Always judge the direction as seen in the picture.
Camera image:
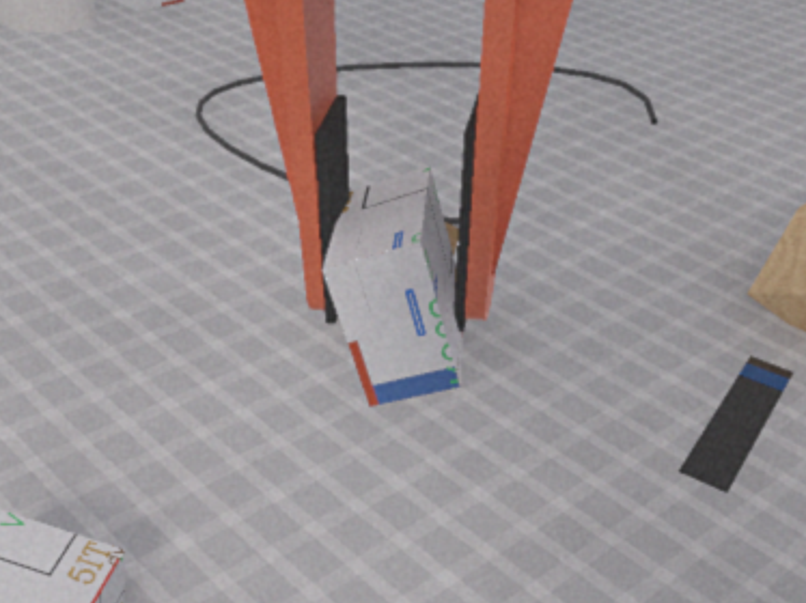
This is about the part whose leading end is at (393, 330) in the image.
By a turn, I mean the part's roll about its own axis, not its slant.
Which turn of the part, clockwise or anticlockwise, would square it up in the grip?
clockwise
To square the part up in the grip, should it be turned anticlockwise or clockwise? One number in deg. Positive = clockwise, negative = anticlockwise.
+17
